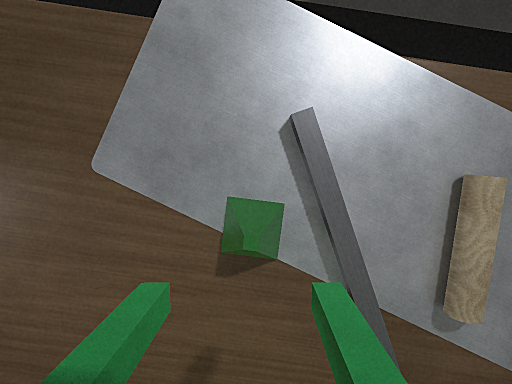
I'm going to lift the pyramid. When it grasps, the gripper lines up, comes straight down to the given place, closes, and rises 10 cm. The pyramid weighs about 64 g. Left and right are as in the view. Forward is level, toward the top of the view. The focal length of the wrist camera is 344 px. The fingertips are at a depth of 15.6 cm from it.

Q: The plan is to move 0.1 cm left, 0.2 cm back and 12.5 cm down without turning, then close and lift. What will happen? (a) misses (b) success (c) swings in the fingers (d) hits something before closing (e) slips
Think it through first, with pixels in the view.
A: Open fingertips: [210, 239] and [288, 239]
Their height above the table: 3.8 cm
Way in: clear.
The fingers overlap it by 2.3 cm from their tips.
Width at the pads: 2.6 cm
Once gripped, the pads press on it about 20° from head-on.
Weight: about 64 g
Center of mass: [251, 232], 0.2 cm horizontally from the middle of where it's gripped
The pads can hold that.
Answer: b
